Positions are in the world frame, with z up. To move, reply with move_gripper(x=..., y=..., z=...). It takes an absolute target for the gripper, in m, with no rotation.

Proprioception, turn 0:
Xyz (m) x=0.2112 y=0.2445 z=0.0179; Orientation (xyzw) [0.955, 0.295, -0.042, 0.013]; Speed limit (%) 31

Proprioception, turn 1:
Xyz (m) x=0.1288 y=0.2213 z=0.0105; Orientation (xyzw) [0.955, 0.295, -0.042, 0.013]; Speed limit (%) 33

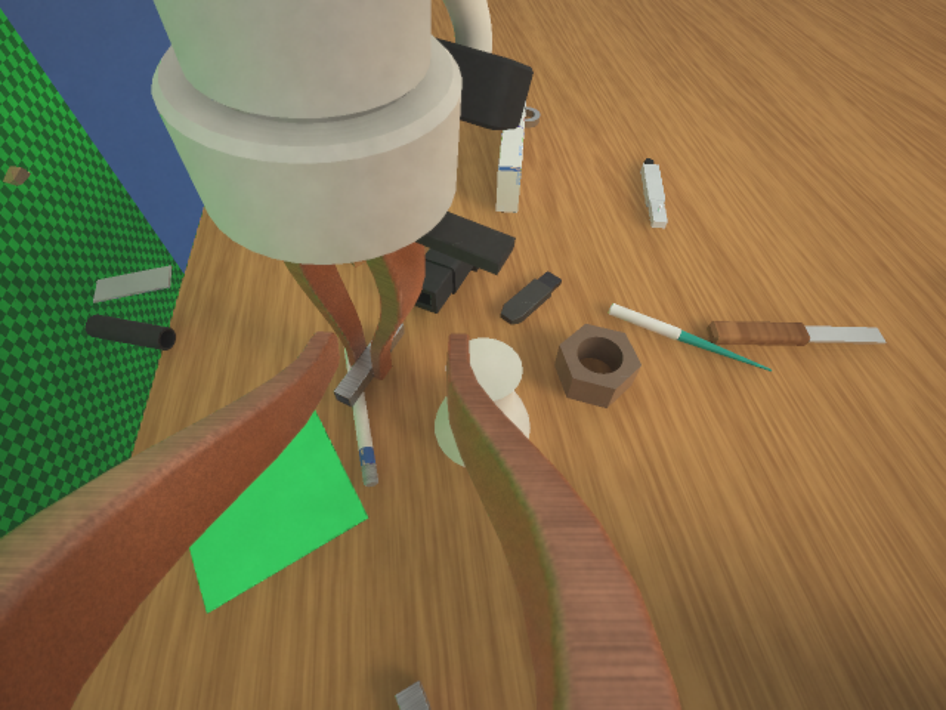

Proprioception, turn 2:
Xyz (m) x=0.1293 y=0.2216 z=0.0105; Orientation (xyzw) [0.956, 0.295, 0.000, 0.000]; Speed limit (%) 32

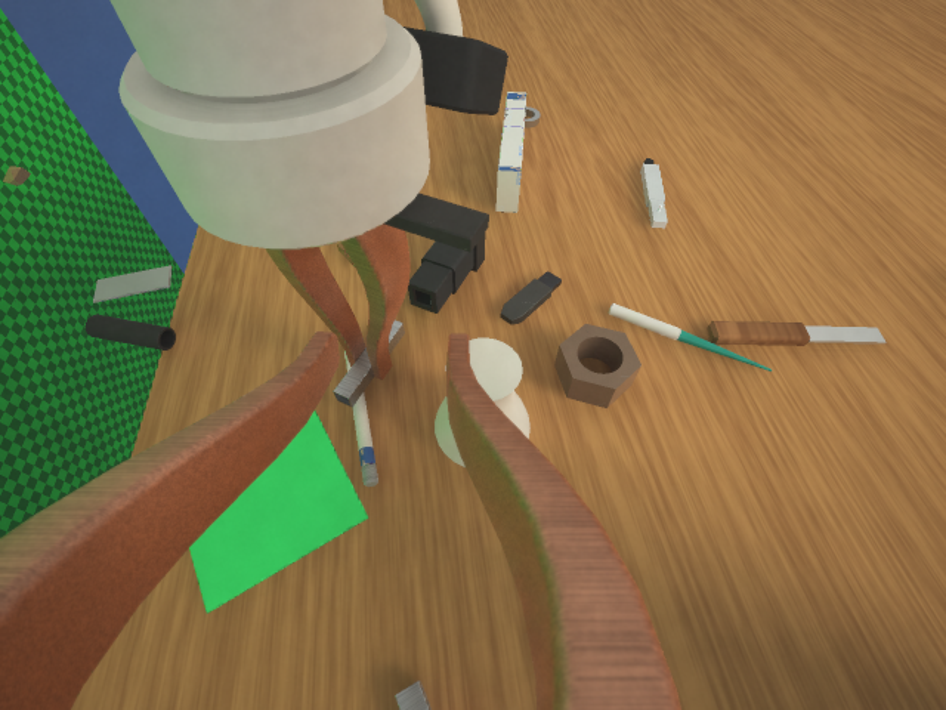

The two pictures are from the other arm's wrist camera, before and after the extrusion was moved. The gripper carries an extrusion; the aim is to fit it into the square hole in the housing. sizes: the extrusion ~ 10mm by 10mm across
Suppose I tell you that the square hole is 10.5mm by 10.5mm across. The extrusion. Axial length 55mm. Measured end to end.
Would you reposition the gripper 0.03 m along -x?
move_gripper(x=0.0993, y=0.2216, z=0.0105)
